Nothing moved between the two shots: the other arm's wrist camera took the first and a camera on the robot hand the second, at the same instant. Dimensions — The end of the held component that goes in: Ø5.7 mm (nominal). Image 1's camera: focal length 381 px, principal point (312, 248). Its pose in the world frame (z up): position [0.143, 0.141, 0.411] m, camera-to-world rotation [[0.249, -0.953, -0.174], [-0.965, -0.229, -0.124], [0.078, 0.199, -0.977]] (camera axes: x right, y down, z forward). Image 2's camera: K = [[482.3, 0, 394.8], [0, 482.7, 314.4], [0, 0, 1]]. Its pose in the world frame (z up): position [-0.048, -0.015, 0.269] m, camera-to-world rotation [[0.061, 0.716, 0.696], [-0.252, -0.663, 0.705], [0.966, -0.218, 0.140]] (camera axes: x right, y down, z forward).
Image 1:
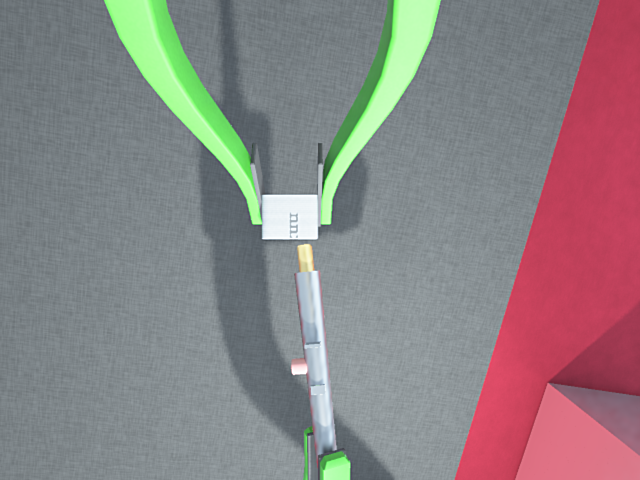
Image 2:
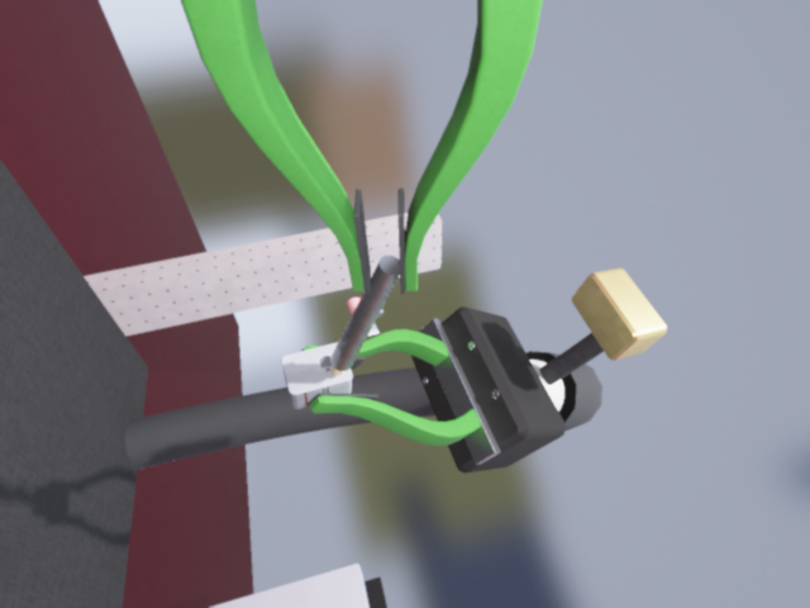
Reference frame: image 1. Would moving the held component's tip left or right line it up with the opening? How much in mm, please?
7 mm left
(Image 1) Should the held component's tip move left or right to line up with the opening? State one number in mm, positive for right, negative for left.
-7
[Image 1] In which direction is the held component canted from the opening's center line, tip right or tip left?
left
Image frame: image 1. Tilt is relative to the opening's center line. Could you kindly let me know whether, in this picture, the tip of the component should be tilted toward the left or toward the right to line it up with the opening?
The tip should be tilted toward the right.
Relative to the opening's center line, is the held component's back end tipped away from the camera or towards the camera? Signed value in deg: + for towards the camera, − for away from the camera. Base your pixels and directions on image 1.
11
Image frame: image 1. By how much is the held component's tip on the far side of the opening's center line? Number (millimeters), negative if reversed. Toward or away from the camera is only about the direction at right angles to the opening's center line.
-3
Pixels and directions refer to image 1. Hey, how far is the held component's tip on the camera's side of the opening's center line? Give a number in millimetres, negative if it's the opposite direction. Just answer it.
3
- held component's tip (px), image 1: (304, 245)
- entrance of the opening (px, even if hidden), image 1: (286, 237)
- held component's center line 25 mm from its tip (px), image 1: (311, 311)
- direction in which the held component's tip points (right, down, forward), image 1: [-0.11, -0.99, 0.09]
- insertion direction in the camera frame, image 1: [0.00, -1.00, -0.10]
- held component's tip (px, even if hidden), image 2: (336, 370)
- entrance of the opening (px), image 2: (326, 361)
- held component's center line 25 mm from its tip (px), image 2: (349, 345)
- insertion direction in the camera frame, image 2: [-0.10, 0.55, 0.83]
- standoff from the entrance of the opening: 3 mm
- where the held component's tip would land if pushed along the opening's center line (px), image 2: (336, 373)
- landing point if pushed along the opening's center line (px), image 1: (304, 237)
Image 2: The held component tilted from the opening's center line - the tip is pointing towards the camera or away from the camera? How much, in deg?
3° away
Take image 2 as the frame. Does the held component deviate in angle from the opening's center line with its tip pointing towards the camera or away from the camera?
away
